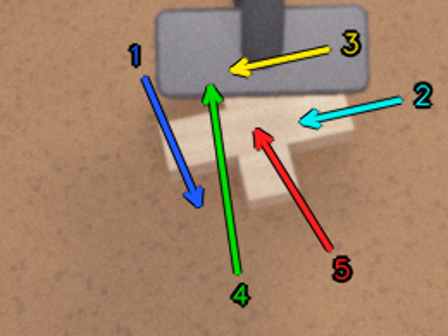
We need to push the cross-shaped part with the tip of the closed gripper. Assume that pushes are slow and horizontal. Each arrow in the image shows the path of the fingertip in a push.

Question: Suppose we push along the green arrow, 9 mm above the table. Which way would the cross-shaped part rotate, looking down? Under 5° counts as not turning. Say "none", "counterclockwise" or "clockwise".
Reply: clockwise
